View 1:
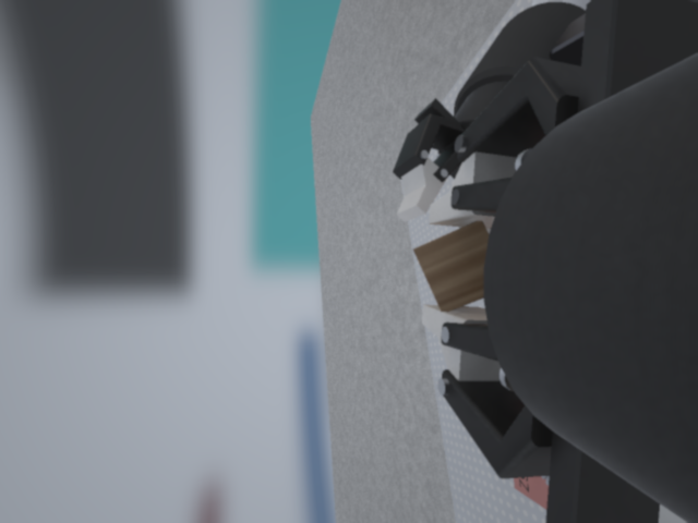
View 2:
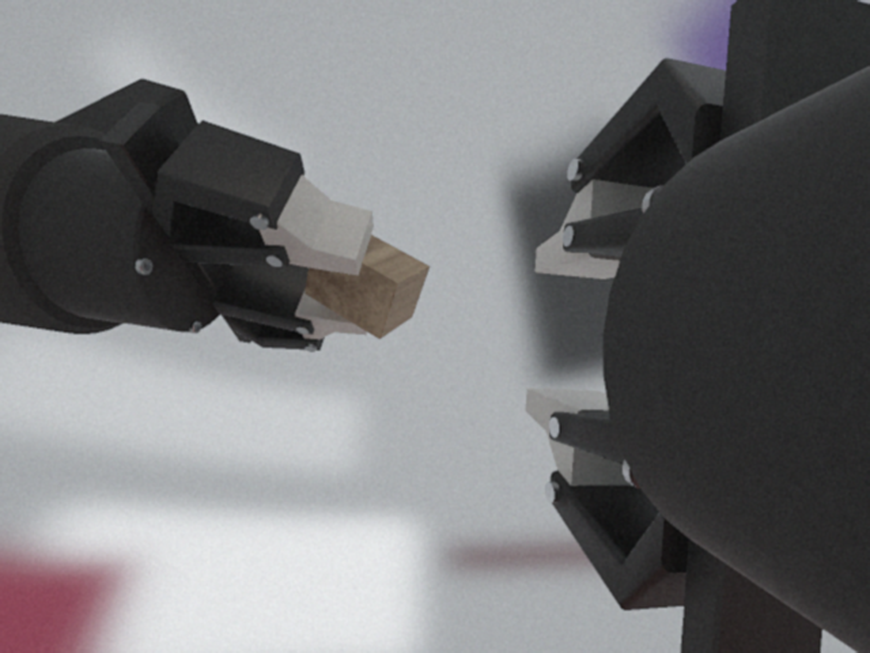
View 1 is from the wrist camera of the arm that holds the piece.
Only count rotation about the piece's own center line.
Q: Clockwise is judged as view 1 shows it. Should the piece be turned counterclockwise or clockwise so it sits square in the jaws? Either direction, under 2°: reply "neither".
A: clockwise
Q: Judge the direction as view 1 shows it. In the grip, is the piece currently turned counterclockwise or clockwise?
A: counterclockwise
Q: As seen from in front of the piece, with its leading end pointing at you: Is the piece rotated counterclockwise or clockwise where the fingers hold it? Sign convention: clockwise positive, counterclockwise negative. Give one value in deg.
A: 28
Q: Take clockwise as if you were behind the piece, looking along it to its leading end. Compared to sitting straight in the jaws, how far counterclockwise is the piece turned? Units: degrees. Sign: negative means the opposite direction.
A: 28
